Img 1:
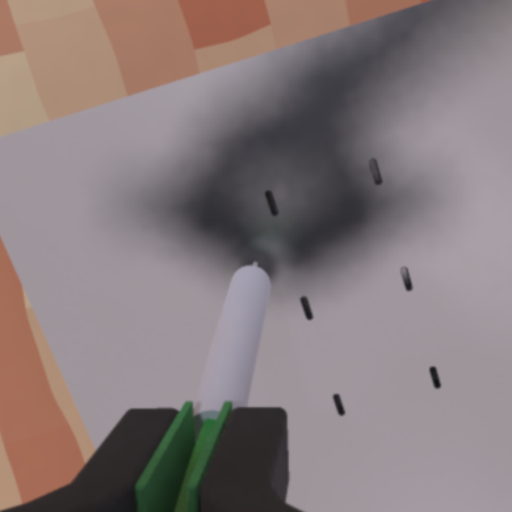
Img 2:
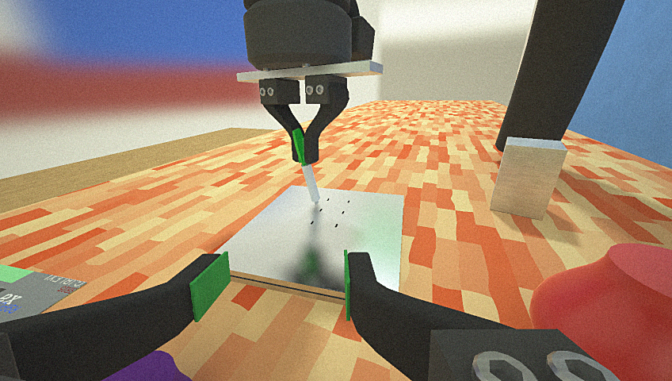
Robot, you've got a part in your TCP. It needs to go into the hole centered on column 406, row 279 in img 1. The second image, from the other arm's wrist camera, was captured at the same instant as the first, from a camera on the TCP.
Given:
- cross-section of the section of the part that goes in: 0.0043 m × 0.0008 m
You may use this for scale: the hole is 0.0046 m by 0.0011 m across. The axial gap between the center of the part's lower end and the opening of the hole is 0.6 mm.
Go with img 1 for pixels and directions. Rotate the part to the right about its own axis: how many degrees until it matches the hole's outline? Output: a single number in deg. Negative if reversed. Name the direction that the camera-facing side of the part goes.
-27
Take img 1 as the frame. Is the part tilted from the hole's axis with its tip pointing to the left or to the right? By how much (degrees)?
Right, 2 degrees
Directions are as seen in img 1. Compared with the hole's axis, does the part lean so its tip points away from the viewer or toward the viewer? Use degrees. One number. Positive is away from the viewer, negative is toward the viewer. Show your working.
Tip at [254, 271]
30 mm back along its center line: [227, 380]
If it were straight, that would be at [229, 333]
The difference has a component of 50.0 px away from the viewer
At about 6.73 px/mm, that's 50.0 / 6.73 = 7.4 mm
Its back end leans asin(7.4 / 30) = 14° that way, so its tip points toward the viewer
Answer: -14
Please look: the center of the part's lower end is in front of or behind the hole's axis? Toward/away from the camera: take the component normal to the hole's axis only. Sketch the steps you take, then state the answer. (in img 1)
Img 1: tip at [254, 271], hole at [406, 279]
Img 2: tip at [317, 203], hole at [343, 212]
Let g be the gap along the axis, d the offset away from img 1's camera, and s the offset to the right in img 1
s ≈ -27.8 mm
In img 1 it looks -11.4 mm out along the axis: 0.31 g + 0.88 d + 0.36 s = -11.4
In img 2 it looks 8.2 mm out along the axis: 0.88 g - 0.42 d - 0.25 s = 8.2
Solving: g = 0.6 mm, d = -1.8 mm
Answer: In front
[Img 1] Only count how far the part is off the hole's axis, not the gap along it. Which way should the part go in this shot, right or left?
It should go right.
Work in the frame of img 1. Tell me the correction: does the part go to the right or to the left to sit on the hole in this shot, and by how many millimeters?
To the right, 27.8 millimeters
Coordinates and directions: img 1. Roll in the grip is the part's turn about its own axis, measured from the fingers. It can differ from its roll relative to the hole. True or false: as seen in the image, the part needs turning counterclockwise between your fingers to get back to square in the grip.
True
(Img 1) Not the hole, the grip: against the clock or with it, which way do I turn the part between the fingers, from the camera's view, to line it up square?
against
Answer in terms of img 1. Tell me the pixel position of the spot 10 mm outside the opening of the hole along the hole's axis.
[413, 296]
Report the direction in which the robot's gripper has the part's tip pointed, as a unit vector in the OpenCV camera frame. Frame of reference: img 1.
[0.01, -0.47, 0.88]
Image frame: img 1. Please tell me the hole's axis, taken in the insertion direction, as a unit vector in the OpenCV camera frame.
[-0.02, -0.24, 0.97]
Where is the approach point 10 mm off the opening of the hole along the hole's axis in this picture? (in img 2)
[342, 201]
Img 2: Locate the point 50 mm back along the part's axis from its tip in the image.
[302, 153]
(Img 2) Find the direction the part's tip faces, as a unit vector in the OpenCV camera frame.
[0.18, 0.80, 0.57]
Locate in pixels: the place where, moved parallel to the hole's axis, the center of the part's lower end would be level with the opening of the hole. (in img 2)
[317, 204]
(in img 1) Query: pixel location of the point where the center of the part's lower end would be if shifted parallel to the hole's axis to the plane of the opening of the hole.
[254, 270]
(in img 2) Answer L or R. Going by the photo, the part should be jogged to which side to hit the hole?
R
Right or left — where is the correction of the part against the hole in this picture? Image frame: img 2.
Right
